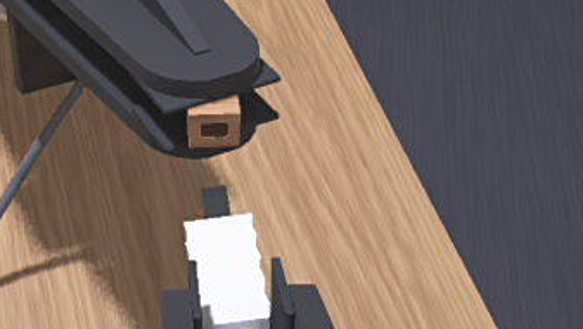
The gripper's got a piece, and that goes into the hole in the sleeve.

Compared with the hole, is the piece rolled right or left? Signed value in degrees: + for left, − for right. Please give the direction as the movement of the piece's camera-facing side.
6.3
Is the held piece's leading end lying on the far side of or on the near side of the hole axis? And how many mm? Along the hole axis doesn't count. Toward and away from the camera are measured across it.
4.7 mm to the far side
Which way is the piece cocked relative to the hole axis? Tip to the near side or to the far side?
Far side
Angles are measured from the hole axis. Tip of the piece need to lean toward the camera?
Yes
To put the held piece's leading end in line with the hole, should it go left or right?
Right
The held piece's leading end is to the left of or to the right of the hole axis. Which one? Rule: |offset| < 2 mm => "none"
none
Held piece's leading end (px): (214, 192)
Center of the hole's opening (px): (214, 130)
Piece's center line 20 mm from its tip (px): (225, 268)
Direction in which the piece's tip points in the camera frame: [-0.03, -0.48, 0.87]
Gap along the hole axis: 10.5 mm
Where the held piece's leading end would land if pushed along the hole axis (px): (210, 153)
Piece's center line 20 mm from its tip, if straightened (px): (223, 278)
